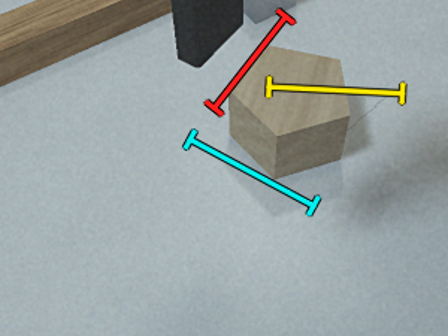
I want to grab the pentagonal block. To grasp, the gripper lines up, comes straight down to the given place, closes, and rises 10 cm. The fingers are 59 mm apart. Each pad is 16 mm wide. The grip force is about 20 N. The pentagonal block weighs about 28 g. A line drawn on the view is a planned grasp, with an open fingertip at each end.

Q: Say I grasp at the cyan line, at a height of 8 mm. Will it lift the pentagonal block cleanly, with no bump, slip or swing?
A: No.
